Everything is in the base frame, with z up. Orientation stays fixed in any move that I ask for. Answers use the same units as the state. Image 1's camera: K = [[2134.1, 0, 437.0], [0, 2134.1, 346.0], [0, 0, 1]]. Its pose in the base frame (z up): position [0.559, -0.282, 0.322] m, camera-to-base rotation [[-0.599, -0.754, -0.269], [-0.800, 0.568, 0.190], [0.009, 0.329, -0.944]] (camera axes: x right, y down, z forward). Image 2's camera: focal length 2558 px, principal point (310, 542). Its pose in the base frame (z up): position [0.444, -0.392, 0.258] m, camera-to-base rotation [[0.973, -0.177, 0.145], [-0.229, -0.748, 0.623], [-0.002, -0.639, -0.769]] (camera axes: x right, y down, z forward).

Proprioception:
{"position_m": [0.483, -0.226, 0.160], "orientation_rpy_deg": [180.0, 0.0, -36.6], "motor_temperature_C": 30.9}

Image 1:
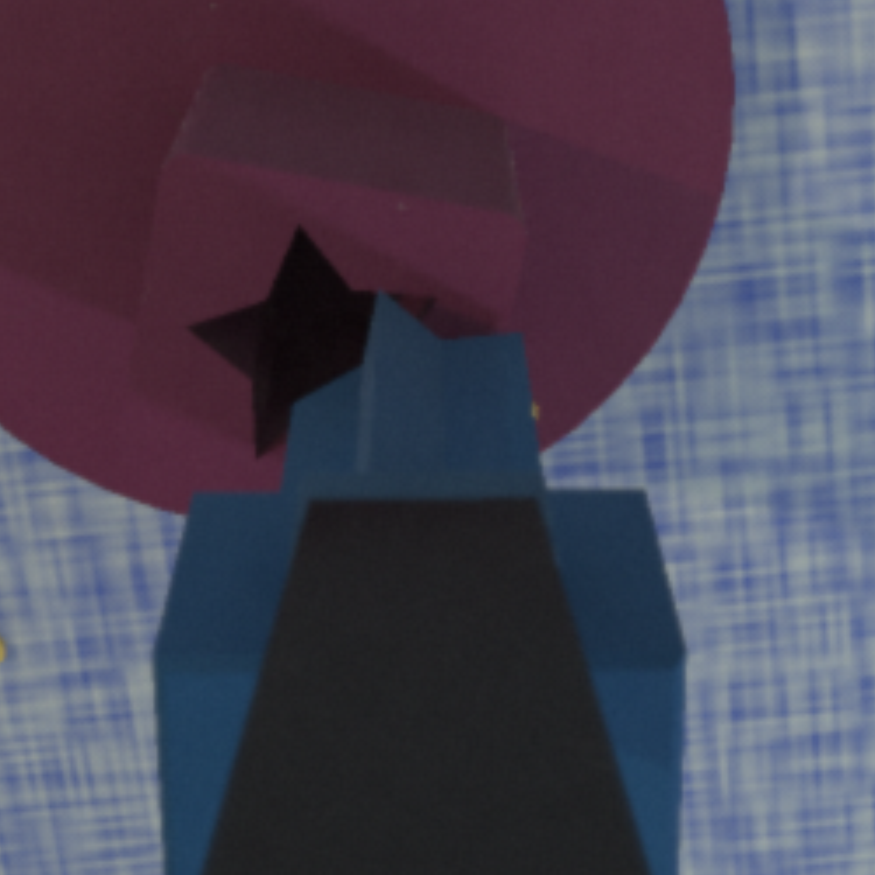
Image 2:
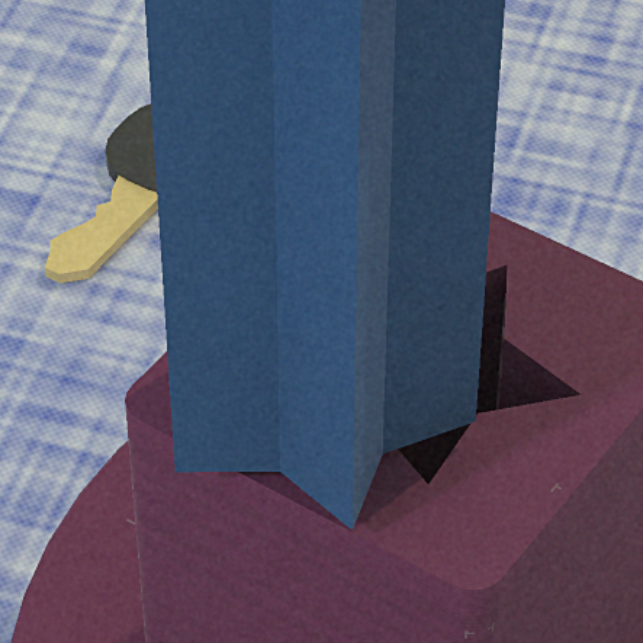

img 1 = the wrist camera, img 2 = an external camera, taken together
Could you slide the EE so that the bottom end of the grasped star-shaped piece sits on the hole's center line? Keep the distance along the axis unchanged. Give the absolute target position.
[0.495, -0.219, 0.160]
